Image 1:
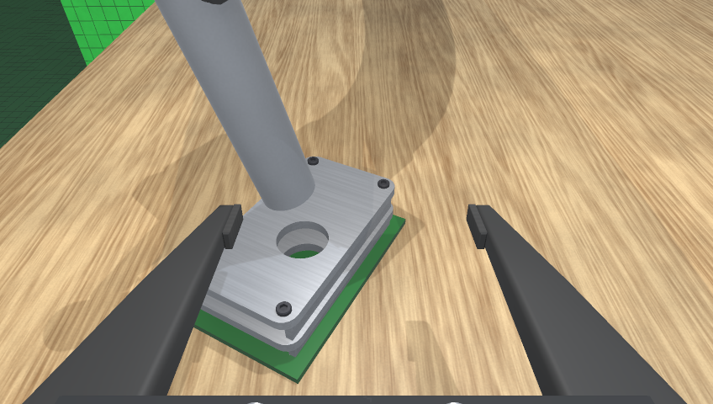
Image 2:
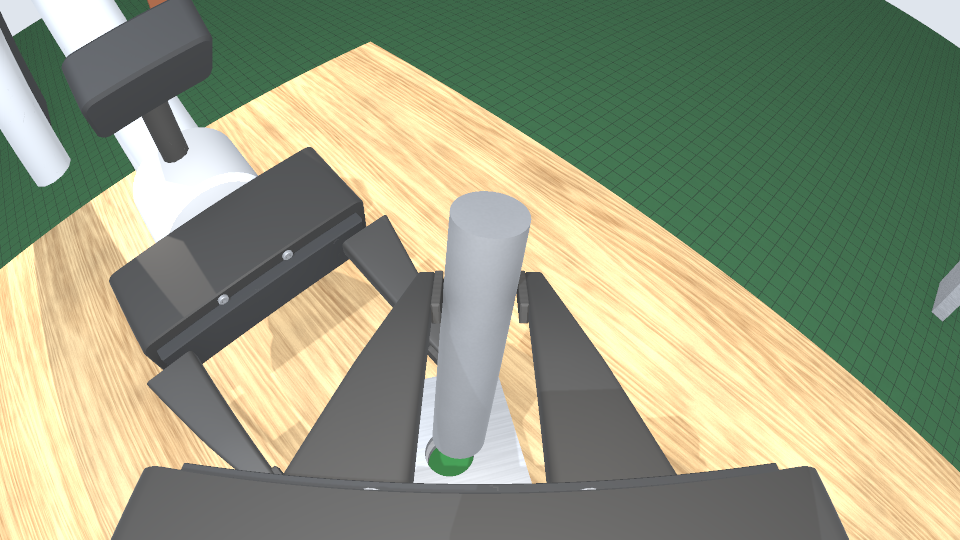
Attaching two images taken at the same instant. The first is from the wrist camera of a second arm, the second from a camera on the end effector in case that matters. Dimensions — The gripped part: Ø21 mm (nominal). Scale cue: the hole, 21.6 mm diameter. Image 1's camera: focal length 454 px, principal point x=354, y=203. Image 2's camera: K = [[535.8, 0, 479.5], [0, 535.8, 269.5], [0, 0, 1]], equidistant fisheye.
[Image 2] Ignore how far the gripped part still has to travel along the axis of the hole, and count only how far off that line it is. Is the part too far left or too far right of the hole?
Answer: right
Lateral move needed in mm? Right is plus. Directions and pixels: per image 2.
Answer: -4.7 mm
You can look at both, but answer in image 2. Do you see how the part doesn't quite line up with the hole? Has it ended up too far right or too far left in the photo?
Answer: It's ended up too far right.
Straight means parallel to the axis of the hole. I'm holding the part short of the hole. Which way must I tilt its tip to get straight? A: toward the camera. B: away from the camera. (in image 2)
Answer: B
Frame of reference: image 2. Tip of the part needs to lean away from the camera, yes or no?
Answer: Yes
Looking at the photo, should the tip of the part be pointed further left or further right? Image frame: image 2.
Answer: It should be pointed further right.
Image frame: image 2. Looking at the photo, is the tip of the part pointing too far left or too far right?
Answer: It's pointing too far left.
